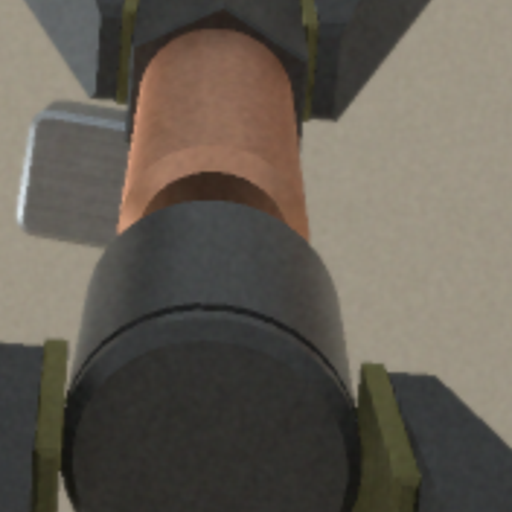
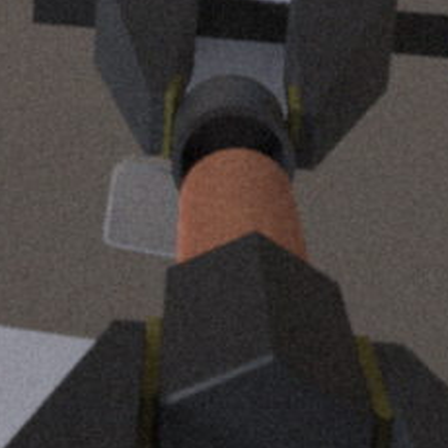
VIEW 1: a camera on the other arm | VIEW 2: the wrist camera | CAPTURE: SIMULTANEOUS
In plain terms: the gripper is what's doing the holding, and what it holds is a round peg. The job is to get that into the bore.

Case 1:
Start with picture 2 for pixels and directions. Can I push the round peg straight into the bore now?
Yes. It's lined up and straight, so push it straight in.
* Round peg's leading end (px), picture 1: (212, 243)
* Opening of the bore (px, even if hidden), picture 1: (211, 321)
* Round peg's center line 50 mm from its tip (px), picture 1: (215, 85)
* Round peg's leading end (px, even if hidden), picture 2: (236, 198)
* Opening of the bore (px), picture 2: (233, 165)
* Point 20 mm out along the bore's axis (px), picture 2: (237, 205)
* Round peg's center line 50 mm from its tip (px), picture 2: (250, 344)
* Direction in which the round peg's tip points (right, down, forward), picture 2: [0.07, -0.21, 0.98]
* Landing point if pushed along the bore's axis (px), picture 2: (233, 165)
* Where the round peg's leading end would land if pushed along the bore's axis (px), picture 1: (211, 321)
